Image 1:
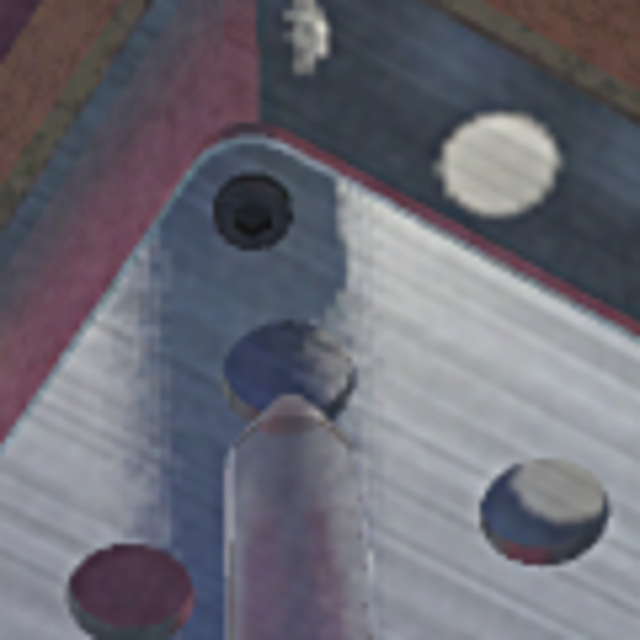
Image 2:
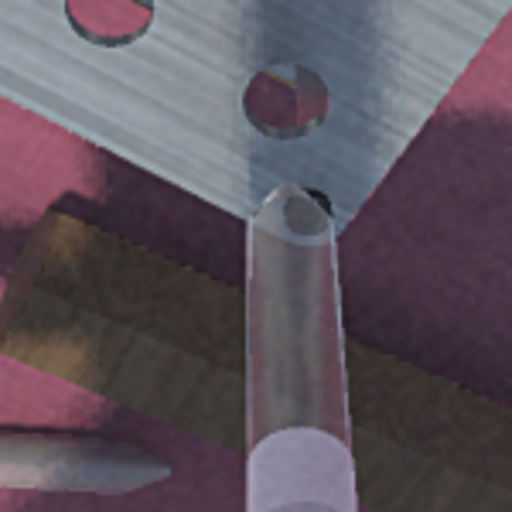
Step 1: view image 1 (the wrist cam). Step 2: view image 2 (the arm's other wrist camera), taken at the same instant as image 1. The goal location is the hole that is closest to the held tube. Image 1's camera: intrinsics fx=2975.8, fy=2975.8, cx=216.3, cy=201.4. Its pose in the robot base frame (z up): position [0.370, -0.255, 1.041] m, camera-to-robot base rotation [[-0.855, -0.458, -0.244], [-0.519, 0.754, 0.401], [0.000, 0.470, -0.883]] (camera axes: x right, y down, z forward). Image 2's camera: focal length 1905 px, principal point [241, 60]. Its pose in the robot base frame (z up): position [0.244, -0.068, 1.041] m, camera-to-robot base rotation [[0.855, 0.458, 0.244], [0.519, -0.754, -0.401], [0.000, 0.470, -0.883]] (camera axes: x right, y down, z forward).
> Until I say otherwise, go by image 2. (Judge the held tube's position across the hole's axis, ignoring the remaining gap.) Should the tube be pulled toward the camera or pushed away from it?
pulled
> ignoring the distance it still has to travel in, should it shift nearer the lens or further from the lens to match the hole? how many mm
nearer the lens, 4.8 mm
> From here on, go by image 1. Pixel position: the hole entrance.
[287, 378]
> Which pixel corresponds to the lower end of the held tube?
[291, 407]
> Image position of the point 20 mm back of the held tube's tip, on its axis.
[297, 570]
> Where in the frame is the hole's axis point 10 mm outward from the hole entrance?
[290, 450]
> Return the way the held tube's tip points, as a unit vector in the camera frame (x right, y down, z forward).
[0.00, -0.47, 0.88]
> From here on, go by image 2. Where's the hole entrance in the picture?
[286, 101]
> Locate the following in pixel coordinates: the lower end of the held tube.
[288, 191]
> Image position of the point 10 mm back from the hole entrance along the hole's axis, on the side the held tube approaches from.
[288, 145]
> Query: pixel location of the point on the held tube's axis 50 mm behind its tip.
[301, 491]
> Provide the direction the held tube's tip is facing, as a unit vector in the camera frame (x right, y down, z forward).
[0.00, -0.47, 0.88]
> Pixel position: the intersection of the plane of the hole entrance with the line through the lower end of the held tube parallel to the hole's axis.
[286, 137]
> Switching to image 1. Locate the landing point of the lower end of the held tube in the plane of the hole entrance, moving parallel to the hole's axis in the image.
[287, 324]
